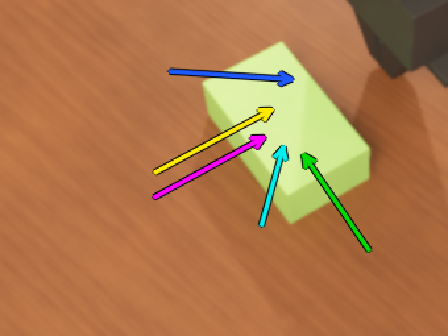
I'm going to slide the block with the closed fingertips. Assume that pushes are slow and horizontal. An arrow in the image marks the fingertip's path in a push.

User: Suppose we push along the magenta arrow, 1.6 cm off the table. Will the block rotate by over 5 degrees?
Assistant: No
